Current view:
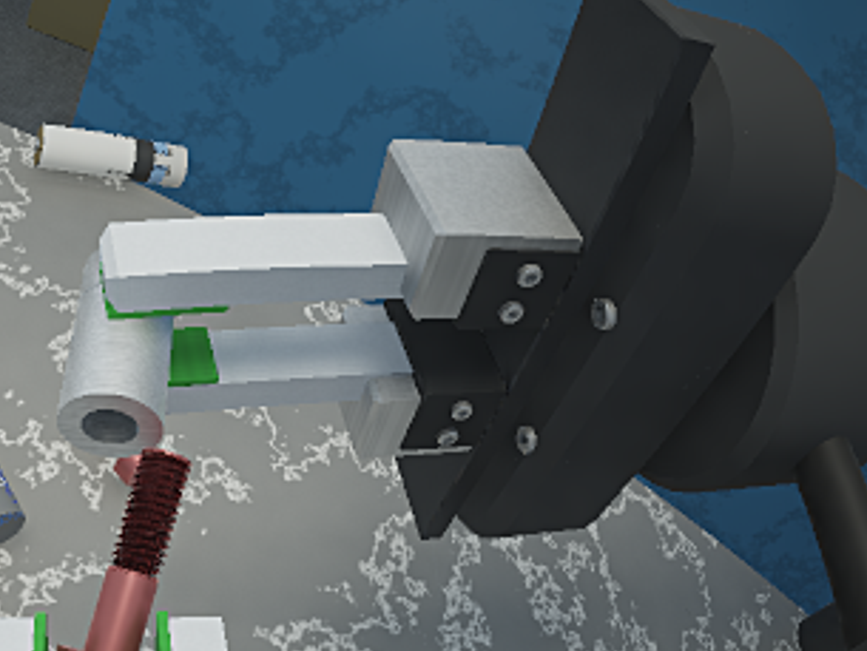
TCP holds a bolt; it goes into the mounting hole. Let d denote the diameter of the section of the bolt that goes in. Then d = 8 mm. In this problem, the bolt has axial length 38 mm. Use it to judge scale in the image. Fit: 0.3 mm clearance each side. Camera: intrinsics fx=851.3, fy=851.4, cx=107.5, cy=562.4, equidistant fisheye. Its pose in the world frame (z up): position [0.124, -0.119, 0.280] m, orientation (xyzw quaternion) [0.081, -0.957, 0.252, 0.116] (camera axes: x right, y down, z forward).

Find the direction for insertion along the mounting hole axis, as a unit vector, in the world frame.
[0.00, -1.00, 0.06]
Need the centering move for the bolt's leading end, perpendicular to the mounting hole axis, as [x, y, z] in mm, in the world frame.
[9.1, 0.0, 0.3]
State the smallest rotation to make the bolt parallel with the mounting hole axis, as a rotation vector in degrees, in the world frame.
[24, 0, 5]
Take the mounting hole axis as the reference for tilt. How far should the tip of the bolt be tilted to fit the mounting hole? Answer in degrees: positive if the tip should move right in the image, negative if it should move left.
-10°
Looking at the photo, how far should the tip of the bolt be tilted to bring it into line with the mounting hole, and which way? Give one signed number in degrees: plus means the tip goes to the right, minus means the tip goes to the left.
-10°
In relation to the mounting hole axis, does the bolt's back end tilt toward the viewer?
No
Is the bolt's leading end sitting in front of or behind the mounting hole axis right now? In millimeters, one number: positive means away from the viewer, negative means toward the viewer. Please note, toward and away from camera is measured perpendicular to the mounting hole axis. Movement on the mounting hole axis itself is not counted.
2.3
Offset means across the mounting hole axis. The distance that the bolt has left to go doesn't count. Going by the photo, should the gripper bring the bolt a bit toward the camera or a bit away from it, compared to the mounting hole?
A bit toward the camera, 2.3 mm.
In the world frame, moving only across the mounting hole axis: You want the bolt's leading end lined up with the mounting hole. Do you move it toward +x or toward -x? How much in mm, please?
+x, 9.1 mm
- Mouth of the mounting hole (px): [109, 427]
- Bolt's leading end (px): [167, 456]
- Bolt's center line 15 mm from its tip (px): [139, 554]
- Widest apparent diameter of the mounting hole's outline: 59 px
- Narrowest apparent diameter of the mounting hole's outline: 34 px
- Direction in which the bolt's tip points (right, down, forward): [0.28, -0.96, 0.08]
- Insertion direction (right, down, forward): [0.11, -0.88, 0.45]
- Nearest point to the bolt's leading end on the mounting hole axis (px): [107, 440]
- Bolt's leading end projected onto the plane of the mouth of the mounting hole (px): [168, 443]
